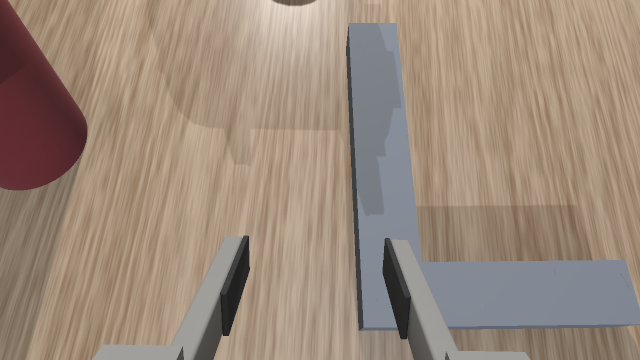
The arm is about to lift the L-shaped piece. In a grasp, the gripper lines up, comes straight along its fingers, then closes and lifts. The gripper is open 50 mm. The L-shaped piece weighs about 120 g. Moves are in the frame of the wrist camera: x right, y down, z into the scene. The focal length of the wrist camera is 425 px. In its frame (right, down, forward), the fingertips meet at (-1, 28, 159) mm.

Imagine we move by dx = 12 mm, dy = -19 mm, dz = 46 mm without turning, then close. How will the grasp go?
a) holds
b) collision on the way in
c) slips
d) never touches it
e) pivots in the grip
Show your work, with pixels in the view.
Open fingertips: (291, 197) and (395, 199)
Their height above the table: 9 mm
Way in: a finger hits the L-shaped piece at (403, 230).
Answer: b
